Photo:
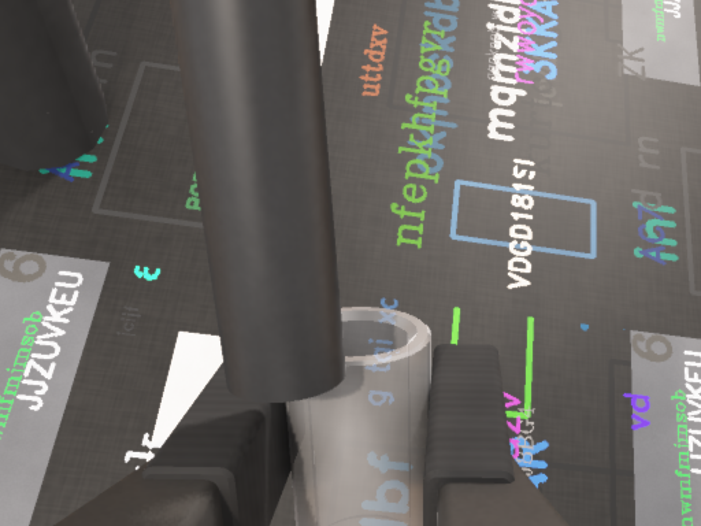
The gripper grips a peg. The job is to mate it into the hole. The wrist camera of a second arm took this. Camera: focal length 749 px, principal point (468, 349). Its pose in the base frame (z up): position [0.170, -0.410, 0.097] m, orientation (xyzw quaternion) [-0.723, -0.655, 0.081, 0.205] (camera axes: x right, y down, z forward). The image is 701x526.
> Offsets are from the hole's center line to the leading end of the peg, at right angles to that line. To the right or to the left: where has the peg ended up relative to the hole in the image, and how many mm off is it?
To the left, 8.0 mm
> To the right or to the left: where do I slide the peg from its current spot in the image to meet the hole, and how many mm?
To the right, 8.0 mm
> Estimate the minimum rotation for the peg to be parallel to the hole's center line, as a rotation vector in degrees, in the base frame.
[-1, 2, -1]
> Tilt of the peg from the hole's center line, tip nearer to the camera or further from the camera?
Nearer
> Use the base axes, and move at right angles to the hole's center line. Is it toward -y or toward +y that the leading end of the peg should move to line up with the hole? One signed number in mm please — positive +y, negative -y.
+8.0
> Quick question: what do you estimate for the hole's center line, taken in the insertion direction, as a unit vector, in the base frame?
[0.68, 0.00, -0.73]
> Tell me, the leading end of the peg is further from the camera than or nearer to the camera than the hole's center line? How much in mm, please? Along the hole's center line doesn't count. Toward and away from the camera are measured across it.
Nearer, 13.5 mm
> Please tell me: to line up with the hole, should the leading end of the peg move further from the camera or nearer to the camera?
Further
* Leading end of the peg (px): (287, 376)
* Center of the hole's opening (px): (356, 331)
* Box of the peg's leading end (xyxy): [227, 354, 345, 402]
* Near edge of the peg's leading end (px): (285, 402)
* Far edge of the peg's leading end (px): (288, 354)
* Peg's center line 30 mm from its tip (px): (252, 72)
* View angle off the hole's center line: 68°
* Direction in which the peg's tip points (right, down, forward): [0.01, 0.92, 0.38]
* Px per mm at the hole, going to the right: 8.2
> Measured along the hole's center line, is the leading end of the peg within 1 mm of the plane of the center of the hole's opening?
Yes
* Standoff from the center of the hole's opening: 0.8 mm
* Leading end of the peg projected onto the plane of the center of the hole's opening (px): (287, 383)
